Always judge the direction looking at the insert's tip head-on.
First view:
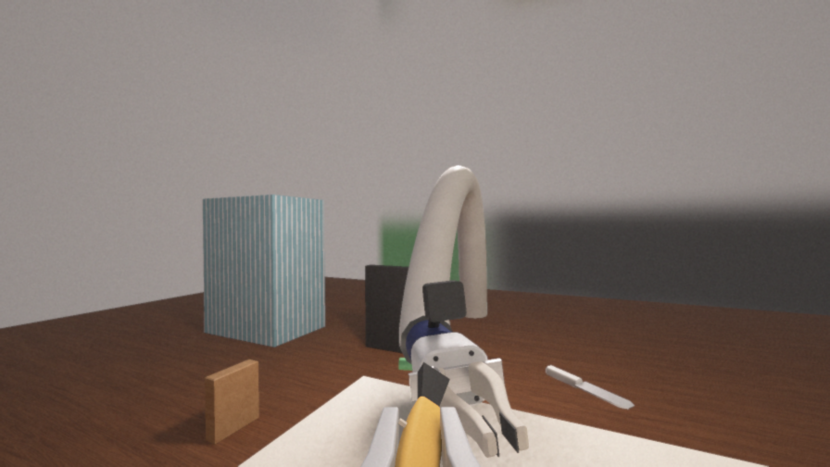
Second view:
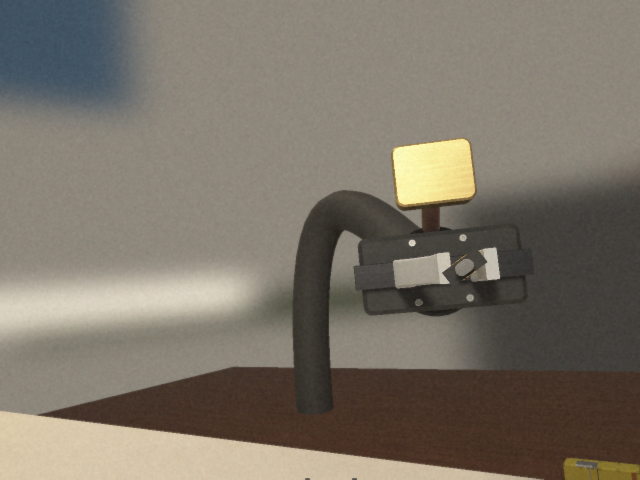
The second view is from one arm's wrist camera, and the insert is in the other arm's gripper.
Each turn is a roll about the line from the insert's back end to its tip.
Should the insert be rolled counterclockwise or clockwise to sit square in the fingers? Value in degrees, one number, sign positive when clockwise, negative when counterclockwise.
31

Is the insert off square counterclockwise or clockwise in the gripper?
counterclockwise

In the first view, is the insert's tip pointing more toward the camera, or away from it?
away
